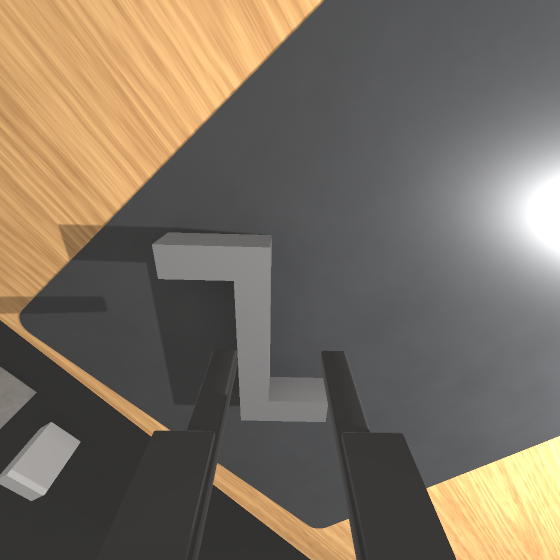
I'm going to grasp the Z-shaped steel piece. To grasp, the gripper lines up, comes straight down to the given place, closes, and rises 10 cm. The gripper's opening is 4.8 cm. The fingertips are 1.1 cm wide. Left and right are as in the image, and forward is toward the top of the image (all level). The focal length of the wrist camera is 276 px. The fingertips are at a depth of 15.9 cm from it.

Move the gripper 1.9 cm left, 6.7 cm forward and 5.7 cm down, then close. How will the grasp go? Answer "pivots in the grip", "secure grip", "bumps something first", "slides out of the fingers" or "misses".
misses

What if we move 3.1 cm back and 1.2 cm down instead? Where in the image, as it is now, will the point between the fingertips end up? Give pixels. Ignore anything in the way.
(279, 382)

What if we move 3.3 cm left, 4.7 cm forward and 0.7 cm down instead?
(215, 278)
